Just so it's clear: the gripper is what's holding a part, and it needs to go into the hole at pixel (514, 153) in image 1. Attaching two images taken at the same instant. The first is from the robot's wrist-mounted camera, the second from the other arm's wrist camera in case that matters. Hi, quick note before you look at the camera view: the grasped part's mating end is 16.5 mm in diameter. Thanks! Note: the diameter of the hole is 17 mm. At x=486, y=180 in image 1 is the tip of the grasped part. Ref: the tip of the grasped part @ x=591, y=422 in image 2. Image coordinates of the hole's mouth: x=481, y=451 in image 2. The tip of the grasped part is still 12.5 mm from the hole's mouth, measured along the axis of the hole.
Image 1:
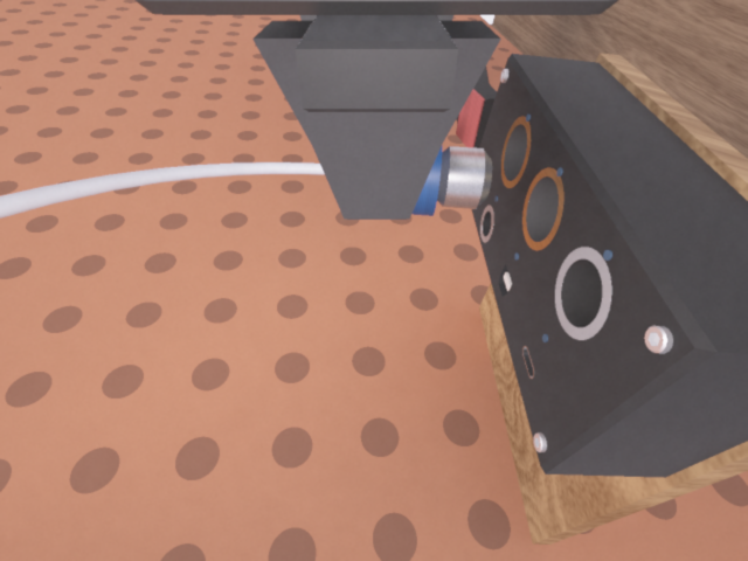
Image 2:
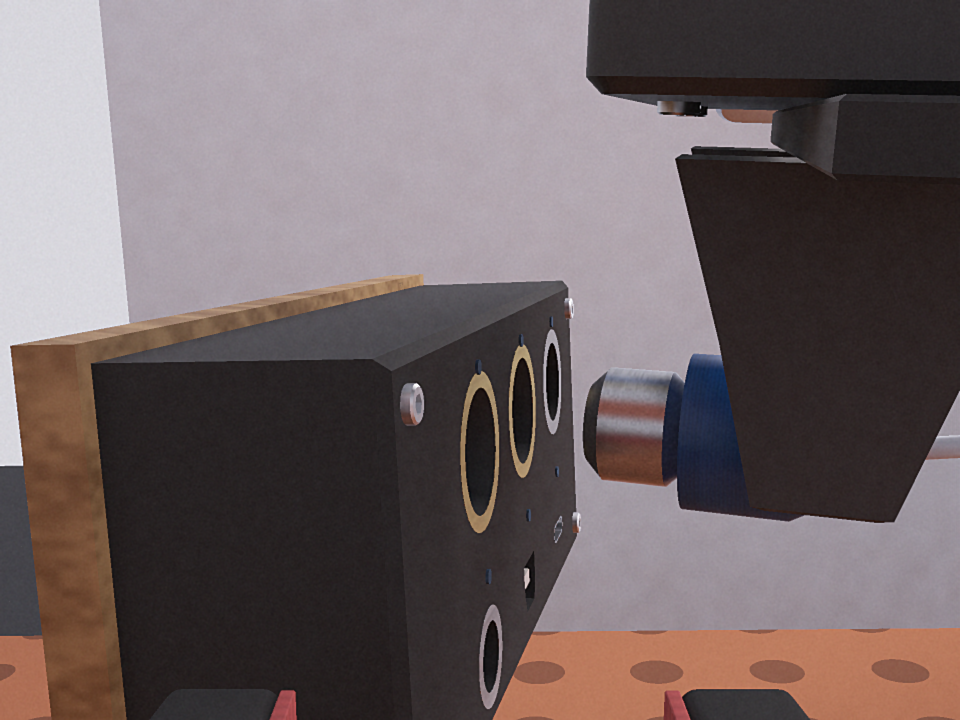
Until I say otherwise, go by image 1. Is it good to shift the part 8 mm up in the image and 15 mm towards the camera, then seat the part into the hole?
No. That move goes the wrong way. Tilt the part's rear end 6.7° towards the camera, pivoting on its tip. Shift the part 8 mm up in the image and 15 mm away from the camera. Then push it straight in.
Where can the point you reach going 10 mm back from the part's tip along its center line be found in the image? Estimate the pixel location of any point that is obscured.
x=450, y=177
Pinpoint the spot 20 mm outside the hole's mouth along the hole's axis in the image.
x=452, y=147
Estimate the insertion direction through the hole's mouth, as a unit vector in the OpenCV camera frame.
[1.00, 0.06, 0.07]
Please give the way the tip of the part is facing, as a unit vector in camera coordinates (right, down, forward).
[1.00, 0.08, -0.05]
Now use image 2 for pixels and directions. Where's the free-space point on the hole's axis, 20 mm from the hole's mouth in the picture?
x=632, y=452
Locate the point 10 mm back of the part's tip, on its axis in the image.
x=660, y=428
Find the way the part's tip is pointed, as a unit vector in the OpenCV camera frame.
[-0.95, -0.07, 0.32]
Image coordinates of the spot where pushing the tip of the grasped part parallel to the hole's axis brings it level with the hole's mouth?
x=508, y=422
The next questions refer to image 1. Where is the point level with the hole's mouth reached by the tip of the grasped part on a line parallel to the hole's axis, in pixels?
x=530, y=183
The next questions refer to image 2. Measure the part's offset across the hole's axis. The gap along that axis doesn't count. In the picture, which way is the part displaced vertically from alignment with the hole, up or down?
Up
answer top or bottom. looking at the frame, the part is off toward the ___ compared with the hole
top
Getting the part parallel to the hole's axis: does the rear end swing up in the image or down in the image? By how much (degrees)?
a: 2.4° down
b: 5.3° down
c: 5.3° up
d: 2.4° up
c
